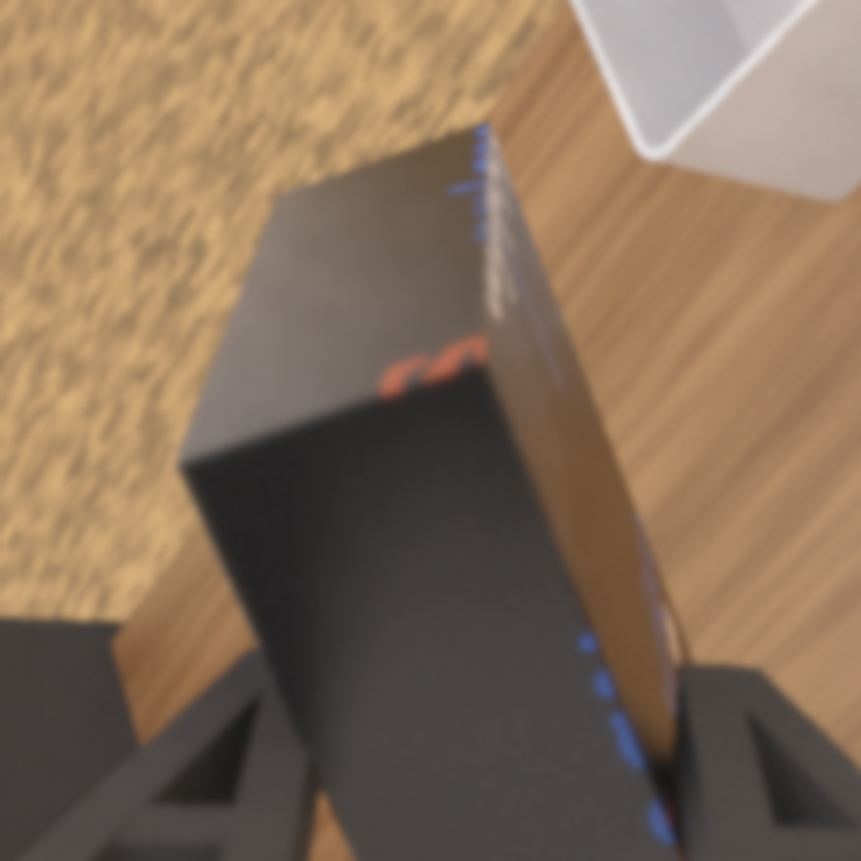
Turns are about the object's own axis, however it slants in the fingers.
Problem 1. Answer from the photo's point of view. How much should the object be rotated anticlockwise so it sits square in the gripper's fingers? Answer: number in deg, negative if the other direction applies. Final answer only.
-23
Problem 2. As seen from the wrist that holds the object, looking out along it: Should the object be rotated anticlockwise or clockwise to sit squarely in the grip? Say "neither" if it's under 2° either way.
Clockwise
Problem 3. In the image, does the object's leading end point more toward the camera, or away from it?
Away
